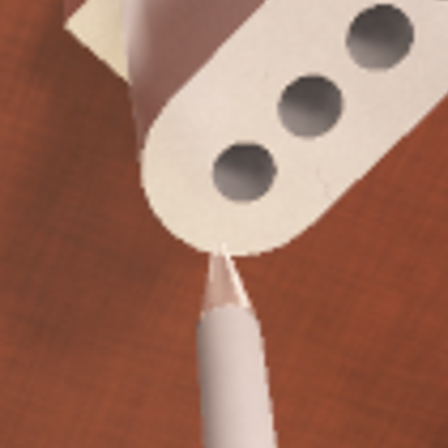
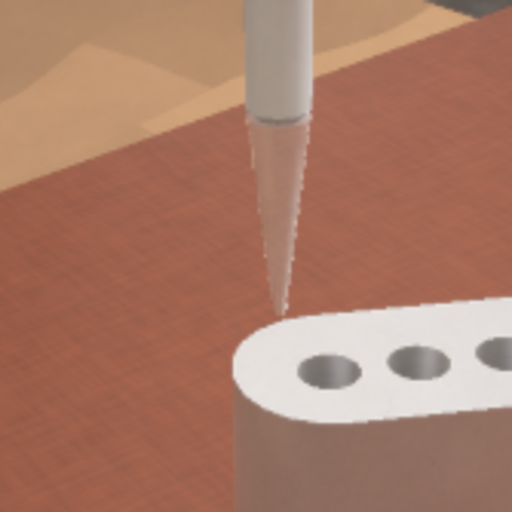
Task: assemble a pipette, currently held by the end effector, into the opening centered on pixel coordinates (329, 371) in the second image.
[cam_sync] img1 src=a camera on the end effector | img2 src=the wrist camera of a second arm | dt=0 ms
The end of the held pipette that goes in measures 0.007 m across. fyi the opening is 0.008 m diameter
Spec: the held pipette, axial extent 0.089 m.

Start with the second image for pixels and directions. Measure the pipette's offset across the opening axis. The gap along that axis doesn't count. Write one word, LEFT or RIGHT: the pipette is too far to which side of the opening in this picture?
LEFT
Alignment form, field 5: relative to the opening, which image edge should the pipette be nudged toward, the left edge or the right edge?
Right edge
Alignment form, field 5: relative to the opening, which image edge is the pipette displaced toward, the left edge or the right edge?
Left edge
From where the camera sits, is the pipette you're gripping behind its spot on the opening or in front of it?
In front
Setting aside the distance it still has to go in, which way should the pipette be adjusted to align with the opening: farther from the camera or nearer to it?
Farther
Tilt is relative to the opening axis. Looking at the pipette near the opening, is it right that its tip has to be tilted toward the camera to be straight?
No
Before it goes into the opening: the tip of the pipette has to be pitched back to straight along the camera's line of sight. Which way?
Away from the lens
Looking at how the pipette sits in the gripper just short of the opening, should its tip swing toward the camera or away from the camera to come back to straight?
Its tip should swing 4° away from the camera.
